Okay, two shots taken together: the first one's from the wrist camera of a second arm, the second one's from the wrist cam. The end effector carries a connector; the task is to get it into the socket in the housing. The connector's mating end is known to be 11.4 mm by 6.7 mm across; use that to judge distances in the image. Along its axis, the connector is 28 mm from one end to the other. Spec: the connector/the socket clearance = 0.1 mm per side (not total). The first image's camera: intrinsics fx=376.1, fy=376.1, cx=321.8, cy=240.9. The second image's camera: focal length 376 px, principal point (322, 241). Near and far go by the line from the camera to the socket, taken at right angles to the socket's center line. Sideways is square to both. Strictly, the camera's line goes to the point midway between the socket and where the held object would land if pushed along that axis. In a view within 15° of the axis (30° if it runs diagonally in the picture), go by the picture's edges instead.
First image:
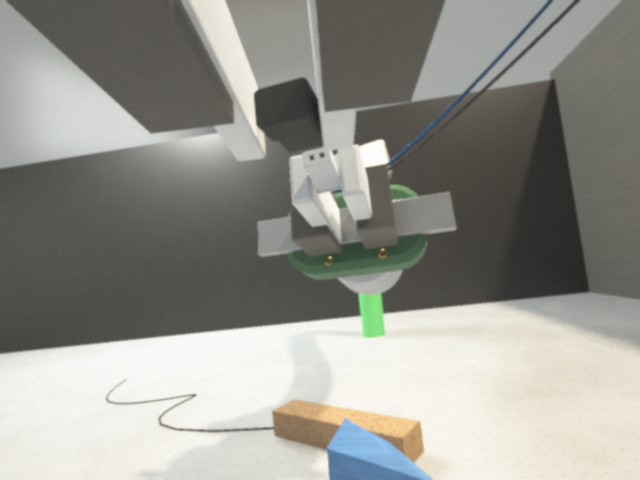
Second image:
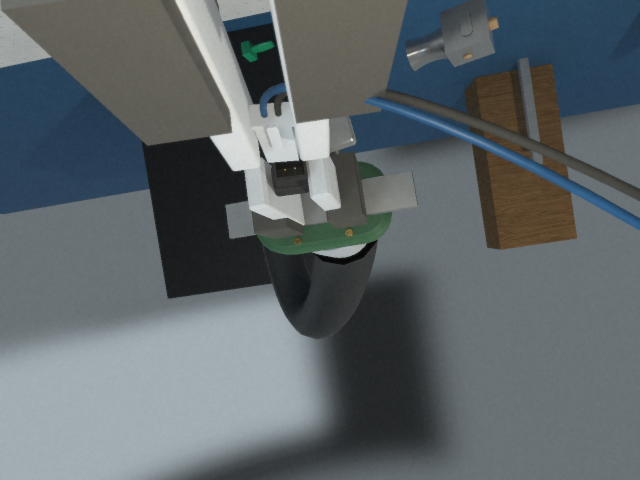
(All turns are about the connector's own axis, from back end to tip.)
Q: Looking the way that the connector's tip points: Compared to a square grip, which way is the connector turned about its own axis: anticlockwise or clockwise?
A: Clockwise
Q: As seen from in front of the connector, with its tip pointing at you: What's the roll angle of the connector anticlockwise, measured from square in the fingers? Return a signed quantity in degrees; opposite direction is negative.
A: 4
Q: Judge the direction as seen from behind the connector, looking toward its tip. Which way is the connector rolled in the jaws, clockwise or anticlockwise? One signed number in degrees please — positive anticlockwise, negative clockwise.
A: -4
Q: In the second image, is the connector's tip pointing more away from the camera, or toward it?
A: Away
